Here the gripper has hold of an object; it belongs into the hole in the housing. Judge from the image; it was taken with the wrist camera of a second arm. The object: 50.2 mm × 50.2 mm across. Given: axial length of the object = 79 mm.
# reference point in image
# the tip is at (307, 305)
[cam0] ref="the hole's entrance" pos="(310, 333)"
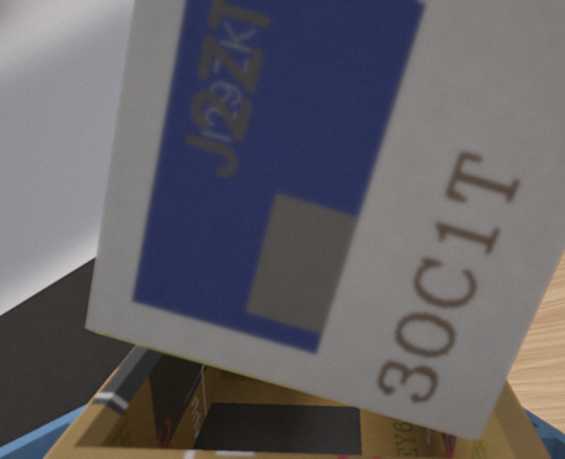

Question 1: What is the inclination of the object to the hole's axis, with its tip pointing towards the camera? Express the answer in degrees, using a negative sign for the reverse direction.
2
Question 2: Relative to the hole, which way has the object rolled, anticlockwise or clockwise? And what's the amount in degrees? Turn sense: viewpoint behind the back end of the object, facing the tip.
3 deg clockwise
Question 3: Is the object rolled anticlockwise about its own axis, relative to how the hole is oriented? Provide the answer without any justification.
No
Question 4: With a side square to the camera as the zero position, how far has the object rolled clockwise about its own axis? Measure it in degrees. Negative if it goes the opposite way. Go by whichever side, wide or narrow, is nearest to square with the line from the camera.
0
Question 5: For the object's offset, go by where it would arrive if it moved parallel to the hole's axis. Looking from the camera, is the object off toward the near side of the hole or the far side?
Near side
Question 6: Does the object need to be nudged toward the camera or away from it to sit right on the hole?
Away from it
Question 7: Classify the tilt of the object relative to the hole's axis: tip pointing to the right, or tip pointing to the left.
Left
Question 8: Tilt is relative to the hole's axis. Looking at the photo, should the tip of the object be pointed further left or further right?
It should be pointed further right.
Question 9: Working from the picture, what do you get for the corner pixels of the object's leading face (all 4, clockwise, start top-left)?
(96, 332), (220, 232), (417, 290), (466, 438)
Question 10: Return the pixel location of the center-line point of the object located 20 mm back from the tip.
(338, 200)
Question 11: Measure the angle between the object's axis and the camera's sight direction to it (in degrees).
65
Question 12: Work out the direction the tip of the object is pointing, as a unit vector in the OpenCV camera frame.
[-0.28, 0.93, 0.25]
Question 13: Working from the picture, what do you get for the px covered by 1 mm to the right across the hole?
5.2
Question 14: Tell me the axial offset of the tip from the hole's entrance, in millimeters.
8.1
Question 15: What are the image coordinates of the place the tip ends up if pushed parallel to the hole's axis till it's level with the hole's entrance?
(307, 344)
